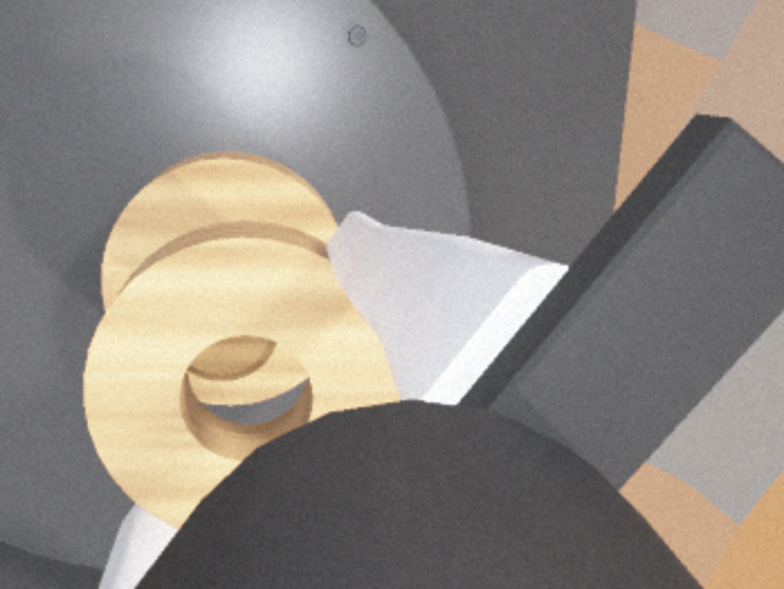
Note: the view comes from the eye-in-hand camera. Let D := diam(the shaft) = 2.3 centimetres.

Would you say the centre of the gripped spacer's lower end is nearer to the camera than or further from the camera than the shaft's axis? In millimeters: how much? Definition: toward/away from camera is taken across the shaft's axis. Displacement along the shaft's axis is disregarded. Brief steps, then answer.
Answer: Leading end at x=248, y=367, shaft at x=220, y=327
Gap along the axis ≈ 1.5 mm
Pushed straight on, it lands at x=248, y=365
Its miss has a component of 34.4 px further from the camera
Scale that way ≈ 4.97 px/mm
Offset = 34.4 / 4.97 = 6.9 mm
=> further, 6.9 mm
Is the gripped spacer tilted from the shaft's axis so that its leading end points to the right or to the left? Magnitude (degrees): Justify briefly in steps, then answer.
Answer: Leading end at x=248, y=367
10 mm back along its center line: x=247, y=384
If it were straight, that would be at x=247, y=384
The difference has a component of 0.0 px to the right
At about 5.45 px/mm, that's 0.0 / 5.45 = 0.0 mm
Its tail end leans asin(0.0 / 10) = 0° that way
=> 0°
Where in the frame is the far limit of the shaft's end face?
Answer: x=216, y=374
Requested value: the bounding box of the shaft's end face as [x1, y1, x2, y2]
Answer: [171, 279, 269, 374]
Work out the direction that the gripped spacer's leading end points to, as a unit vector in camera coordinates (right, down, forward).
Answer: [-0.02, -0.34, 0.94]
